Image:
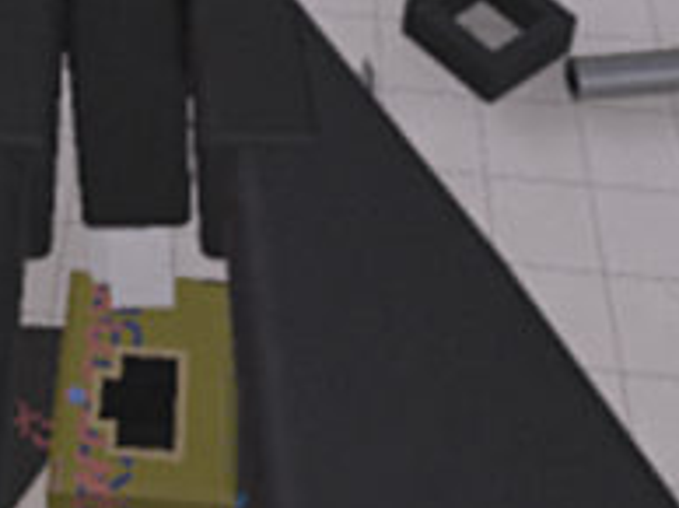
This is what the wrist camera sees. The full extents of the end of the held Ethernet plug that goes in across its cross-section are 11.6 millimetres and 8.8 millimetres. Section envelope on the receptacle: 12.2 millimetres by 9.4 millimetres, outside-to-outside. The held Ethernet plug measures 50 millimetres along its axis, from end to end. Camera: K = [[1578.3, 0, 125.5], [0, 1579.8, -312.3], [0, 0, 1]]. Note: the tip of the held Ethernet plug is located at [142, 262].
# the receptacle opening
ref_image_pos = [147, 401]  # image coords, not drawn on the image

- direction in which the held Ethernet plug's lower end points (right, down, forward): [0.05, 0.84, 0.54]
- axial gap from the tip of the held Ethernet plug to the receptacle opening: 27.2 mm
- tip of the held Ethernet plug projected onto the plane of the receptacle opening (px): [138, 403]
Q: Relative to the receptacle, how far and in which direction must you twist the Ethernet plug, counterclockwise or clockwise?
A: Twist it 4° clockwise.
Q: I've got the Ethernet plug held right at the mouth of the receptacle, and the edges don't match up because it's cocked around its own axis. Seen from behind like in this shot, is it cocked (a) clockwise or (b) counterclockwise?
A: b
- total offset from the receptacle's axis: 1.1 mm
